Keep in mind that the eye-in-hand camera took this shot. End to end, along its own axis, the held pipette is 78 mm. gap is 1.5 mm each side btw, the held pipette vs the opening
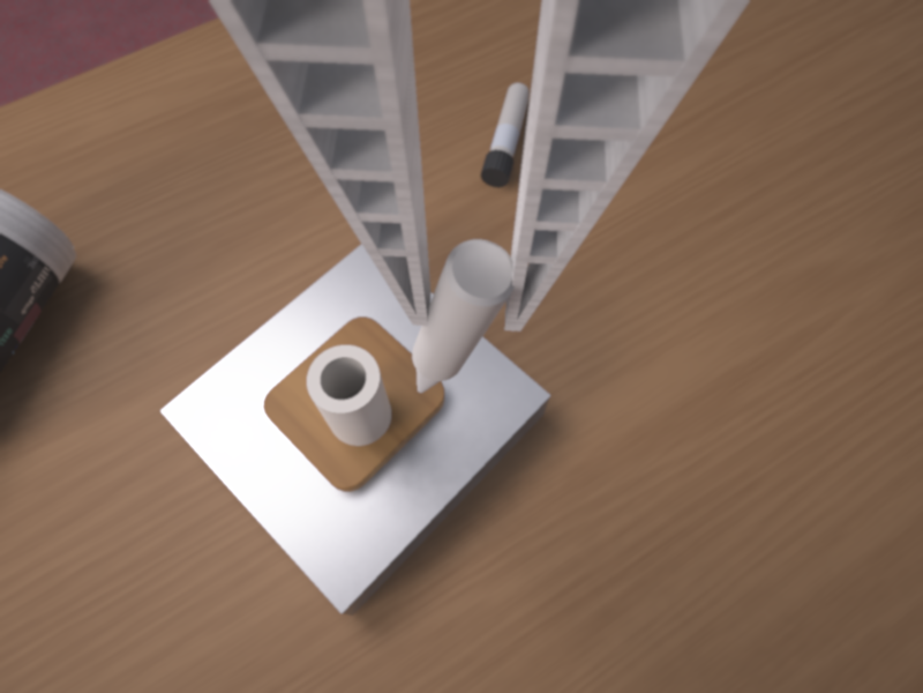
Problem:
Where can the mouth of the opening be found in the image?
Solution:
(343, 378)
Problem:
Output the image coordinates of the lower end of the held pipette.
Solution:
(421, 389)
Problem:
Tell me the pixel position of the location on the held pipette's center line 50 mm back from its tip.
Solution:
(453, 326)
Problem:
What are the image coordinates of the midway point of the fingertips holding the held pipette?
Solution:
(467, 312)
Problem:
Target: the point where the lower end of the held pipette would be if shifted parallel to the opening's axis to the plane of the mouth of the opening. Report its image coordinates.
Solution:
(421, 391)
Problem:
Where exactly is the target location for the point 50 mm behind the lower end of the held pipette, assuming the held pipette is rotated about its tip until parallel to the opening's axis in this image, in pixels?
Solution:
(407, 305)
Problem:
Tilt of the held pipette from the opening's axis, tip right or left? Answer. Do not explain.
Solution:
left
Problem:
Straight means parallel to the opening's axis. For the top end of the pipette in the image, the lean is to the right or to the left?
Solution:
right
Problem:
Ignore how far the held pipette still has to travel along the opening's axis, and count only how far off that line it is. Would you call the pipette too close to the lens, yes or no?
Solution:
Yes
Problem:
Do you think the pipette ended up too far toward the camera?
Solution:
Yes
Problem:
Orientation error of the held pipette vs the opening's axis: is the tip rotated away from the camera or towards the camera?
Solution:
away
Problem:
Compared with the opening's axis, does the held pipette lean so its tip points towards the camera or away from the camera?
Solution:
away
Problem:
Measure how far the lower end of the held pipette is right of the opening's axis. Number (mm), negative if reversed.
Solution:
+20
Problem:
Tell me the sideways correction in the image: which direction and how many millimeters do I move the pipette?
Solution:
Left, 20 mm
